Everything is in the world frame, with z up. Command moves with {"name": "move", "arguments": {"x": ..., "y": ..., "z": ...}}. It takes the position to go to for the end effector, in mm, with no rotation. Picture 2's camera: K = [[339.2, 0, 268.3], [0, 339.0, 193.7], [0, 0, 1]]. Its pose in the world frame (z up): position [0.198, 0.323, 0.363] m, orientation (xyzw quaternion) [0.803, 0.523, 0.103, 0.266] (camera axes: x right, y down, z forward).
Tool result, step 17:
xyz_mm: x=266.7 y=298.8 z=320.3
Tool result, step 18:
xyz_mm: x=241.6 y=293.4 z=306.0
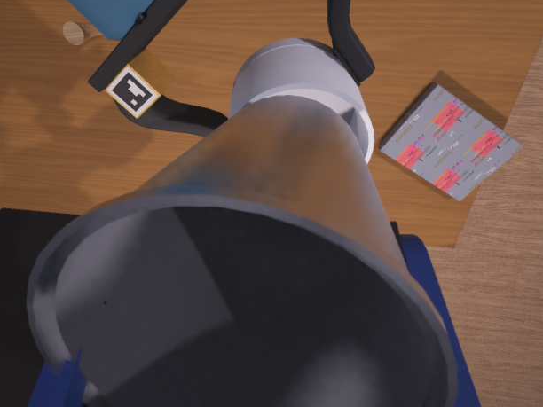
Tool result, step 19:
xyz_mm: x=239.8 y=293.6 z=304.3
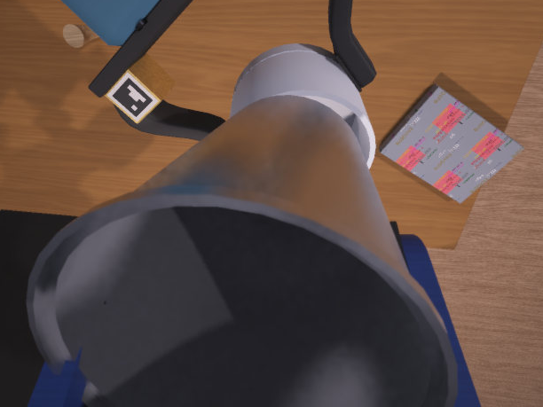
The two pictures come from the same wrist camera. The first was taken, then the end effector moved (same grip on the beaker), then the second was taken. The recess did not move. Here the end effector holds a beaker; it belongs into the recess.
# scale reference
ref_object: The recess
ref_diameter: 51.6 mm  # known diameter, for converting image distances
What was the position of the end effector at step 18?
x=241.6 y=293.4 z=306.0

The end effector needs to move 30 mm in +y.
{"name": "move", "arguments": {"x": 239.8, "y": 323.6, "z": 304.3}}
